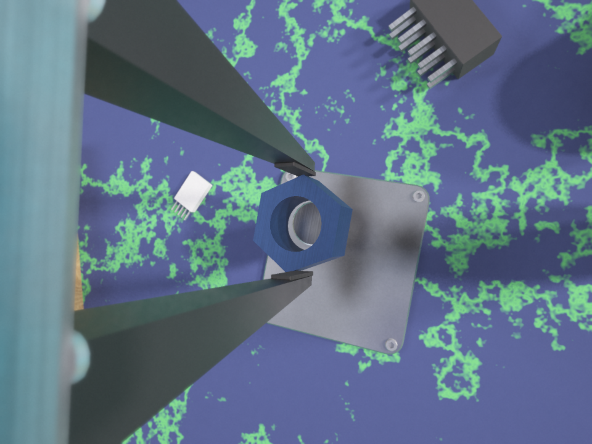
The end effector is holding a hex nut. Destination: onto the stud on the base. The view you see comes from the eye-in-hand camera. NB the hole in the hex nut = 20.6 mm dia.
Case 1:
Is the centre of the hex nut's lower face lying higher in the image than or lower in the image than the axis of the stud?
lower
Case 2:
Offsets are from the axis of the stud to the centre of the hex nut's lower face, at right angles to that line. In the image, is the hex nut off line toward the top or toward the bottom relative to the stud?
Toward the bottom
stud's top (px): (313, 223)
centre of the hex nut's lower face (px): (311, 225)
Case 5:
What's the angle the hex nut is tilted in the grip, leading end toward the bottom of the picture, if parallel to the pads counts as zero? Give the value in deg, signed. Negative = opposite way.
0
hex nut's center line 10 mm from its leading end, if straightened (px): (305, 224)
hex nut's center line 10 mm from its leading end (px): (302, 224)
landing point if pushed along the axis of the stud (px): (315, 226)
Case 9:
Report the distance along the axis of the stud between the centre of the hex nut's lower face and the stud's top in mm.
Can't tell exactly from nearly end-on: roughly 0 to 15 mm. A side view would help.
